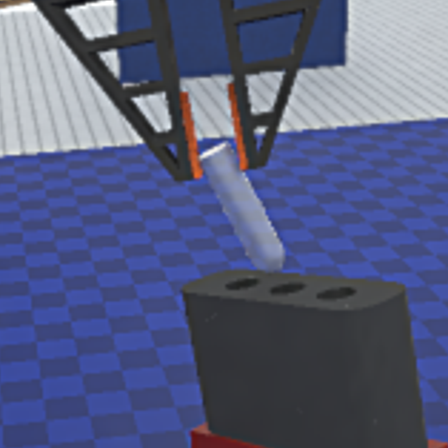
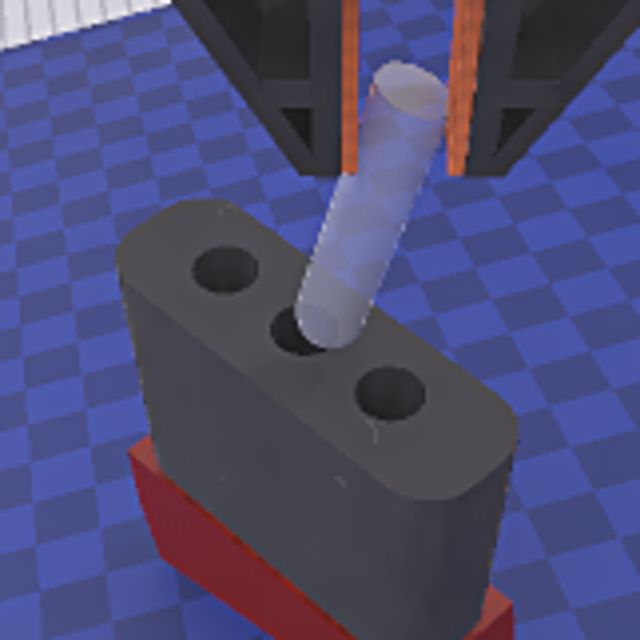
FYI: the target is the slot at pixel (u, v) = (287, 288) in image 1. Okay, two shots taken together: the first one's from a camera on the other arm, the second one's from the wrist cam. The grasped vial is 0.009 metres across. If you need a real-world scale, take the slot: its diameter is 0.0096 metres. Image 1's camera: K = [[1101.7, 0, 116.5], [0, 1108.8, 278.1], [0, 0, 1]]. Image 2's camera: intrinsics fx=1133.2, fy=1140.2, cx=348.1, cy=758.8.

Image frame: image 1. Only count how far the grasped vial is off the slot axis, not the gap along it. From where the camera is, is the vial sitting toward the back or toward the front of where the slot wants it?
back
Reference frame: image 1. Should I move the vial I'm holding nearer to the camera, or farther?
I should move it nearer.
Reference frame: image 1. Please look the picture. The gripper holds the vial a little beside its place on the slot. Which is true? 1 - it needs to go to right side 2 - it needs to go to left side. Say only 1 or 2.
1
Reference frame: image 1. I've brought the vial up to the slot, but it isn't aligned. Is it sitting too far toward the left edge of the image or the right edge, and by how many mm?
The left edge, 2.1 mm
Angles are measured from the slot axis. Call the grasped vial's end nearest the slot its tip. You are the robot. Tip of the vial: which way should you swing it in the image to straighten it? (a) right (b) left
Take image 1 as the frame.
b
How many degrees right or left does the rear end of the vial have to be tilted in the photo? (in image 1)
18° right.
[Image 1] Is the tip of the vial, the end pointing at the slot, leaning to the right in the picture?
Yes
